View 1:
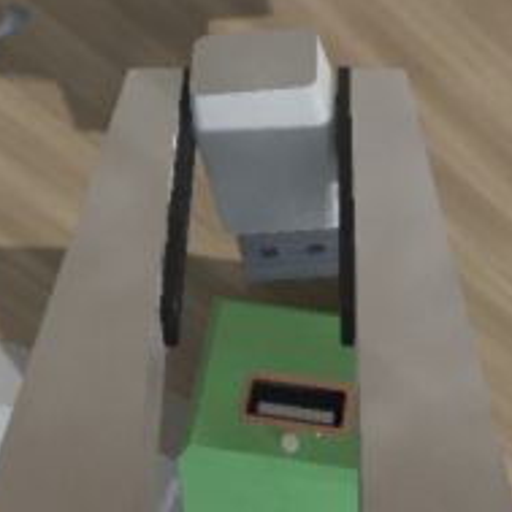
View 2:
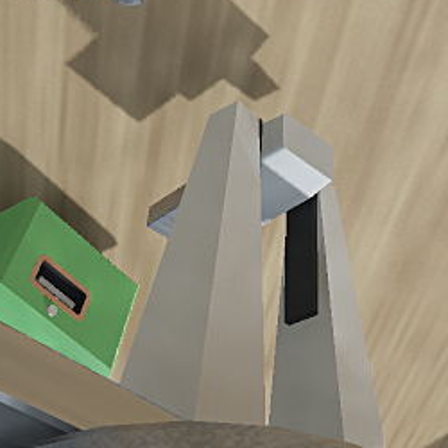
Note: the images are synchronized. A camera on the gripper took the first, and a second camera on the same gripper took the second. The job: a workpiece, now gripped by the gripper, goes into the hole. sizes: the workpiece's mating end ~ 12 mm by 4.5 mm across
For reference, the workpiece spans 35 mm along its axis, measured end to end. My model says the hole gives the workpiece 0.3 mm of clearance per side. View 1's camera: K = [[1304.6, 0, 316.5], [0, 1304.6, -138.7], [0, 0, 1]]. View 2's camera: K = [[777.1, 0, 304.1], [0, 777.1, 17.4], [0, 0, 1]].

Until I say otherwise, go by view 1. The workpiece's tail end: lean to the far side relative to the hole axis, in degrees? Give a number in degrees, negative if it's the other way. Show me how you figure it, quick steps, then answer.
Tip at [299, 262]
30 mm back along its center line: [261, 93]
If it were straight, that would be at [297, 94]
The difference has a component of 3.1 px to the far side
At about 7.66 px/mm, that's 3.1 / 7.66 = 0.4 mm
Its tail end leans asin(0.4 / 30) = 1° that way, so its tip points to the near side
Answer: +1
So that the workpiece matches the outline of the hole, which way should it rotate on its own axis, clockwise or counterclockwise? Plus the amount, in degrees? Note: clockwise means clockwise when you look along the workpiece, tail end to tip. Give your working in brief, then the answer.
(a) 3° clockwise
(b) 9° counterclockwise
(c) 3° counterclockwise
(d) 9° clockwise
Across its tip, its midline runs from [248, 265] to [351, 258]
Matched to the hole, that would run from [249, 258] to [350, 265]
So it's rolled about 9° counterclockwise
Answer: d
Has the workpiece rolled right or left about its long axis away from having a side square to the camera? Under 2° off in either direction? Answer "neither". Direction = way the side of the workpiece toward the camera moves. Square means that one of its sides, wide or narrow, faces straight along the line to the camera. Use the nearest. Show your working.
Across its tip, its midline runs from [248, 265] to [351, 258]
Square to the camera, that would run from [249, 274] to [349, 249]
So it's rolled about 12° left
Answer: left
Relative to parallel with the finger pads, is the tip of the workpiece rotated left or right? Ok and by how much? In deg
right, 7°
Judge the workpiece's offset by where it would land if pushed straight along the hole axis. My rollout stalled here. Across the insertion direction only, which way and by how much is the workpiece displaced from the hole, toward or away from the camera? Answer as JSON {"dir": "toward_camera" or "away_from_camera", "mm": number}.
{"dir": "away_from_camera", "mm": 2.3}
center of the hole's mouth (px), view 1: [296, 402]
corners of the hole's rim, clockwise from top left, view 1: [252, 377], [347, 391], [342, 429], [244, 414]
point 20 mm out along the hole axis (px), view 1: [294, 318]
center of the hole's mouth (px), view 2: [61, 287]
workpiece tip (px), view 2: [171, 230]
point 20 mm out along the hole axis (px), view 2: [134, 254]
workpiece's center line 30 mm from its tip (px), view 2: [287, 159]
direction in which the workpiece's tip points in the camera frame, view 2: [-0.74, 0.52, 0.43]
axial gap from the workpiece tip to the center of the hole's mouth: 28.4 mm
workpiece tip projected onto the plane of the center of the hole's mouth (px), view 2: [66, 278]
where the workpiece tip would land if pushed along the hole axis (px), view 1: [301, 385]
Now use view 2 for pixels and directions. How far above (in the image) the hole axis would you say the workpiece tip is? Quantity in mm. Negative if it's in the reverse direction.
+1.2
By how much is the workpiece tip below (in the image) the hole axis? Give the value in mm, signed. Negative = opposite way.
-1.2
